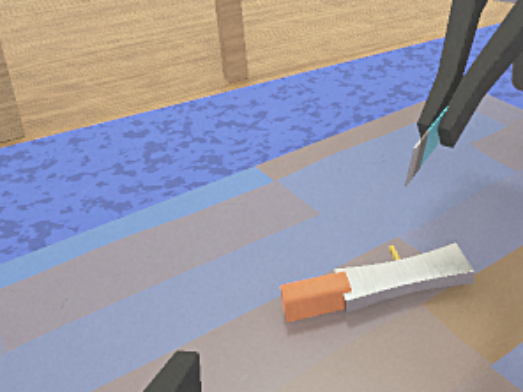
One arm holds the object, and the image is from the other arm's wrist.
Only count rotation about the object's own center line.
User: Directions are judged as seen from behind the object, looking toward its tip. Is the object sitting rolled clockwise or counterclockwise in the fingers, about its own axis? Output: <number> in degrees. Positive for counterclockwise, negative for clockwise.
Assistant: 13.6
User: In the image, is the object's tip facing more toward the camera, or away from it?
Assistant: Toward
